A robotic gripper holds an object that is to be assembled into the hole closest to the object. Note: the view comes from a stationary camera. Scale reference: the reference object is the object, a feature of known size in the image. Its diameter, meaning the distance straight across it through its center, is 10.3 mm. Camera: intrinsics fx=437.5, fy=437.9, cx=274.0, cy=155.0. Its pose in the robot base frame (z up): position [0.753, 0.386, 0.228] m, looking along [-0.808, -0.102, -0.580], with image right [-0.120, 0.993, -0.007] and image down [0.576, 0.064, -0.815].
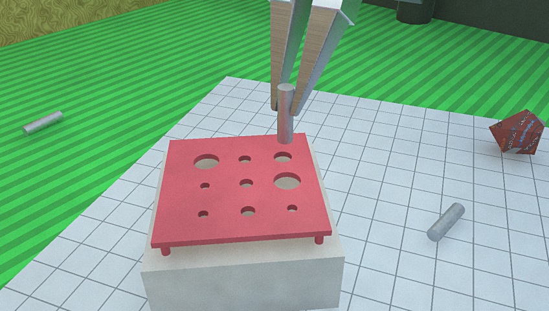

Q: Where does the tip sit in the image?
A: (284, 140)

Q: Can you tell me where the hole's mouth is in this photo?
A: (282, 156)

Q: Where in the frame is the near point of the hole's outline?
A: (282, 162)

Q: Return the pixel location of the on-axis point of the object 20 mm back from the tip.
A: (285, 113)

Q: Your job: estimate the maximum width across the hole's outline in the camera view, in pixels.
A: 18

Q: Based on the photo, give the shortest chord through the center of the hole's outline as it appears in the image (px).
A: 11

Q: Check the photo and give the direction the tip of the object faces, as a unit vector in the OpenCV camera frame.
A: [0.00, 0.81, 0.58]

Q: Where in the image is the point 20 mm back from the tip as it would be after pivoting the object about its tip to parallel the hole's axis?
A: (285, 113)

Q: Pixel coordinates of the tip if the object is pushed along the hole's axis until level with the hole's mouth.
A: (284, 154)

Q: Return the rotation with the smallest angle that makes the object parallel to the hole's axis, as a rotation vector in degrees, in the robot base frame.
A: [1, 0, 0]

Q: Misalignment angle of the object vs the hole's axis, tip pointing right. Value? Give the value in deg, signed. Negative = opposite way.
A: -1

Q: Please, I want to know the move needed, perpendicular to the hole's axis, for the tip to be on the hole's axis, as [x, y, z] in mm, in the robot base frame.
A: [2.7, -1.1, 0.0]

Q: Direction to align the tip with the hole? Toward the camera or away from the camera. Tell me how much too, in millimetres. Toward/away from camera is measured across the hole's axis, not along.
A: 3 mm toward

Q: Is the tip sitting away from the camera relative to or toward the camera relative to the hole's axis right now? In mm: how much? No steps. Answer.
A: 3 mm away
